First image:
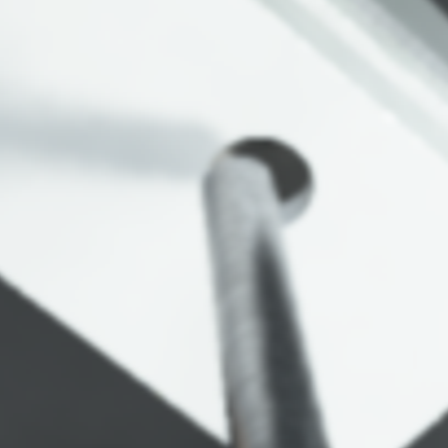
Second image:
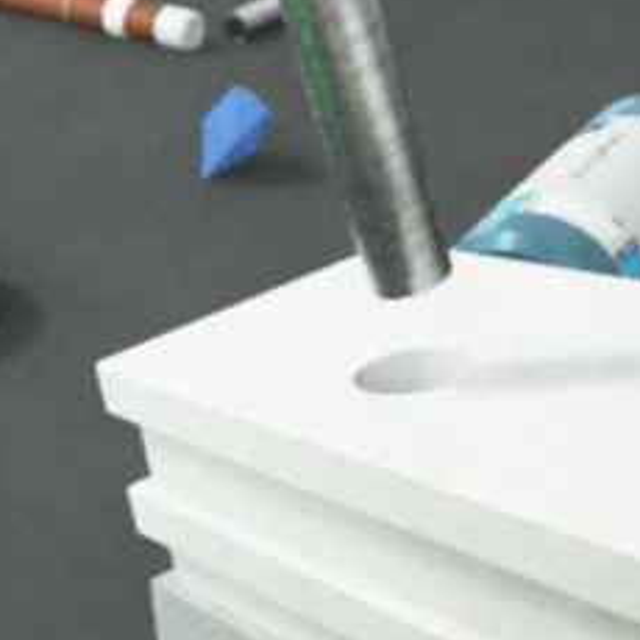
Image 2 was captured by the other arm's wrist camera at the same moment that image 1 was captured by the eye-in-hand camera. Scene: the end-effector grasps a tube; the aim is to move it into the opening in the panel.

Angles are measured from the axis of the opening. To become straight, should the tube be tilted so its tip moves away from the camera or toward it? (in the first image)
It should be tilted so its tip moves toward the camera.
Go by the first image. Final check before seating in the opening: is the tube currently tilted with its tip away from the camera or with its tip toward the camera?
It is tilted with its tip 8° away from the camera.
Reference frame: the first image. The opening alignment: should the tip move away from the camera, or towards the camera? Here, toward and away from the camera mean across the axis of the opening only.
Away
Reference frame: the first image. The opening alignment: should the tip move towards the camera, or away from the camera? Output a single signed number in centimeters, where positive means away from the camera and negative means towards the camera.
+0.5
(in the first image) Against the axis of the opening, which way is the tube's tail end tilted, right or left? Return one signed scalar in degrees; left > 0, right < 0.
-6
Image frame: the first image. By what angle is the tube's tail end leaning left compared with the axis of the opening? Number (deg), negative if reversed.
-6
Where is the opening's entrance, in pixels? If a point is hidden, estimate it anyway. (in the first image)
[260, 184]
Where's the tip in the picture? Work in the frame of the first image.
[237, 192]
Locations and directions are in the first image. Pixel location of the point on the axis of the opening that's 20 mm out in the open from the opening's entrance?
[252, 274]
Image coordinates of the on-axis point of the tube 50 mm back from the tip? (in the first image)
[272, 403]
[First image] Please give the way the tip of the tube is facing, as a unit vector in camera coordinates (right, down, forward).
[-0.13, -0.34, 0.93]
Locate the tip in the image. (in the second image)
[411, 278]
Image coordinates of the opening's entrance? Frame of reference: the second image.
[413, 370]
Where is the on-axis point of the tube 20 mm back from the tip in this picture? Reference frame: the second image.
[352, 80]
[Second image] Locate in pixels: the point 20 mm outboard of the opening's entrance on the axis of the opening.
[384, 179]
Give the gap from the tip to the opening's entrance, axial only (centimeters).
1.1 cm
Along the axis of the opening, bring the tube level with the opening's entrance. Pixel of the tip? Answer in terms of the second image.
[427, 387]
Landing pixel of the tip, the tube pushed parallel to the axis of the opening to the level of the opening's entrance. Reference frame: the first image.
[242, 144]
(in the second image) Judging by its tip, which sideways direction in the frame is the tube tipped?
Right
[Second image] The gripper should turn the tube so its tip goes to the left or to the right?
So the tip goes to the left.
